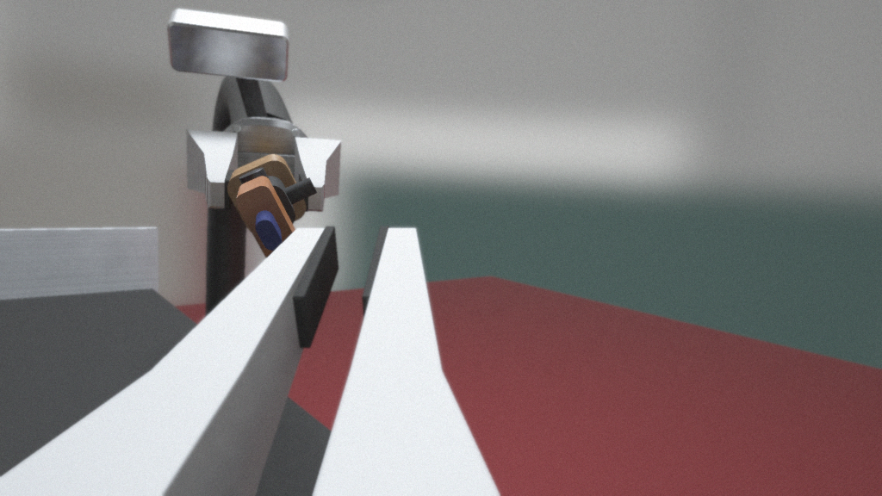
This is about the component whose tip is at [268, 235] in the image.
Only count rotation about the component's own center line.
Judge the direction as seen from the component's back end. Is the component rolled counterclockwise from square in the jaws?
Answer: no
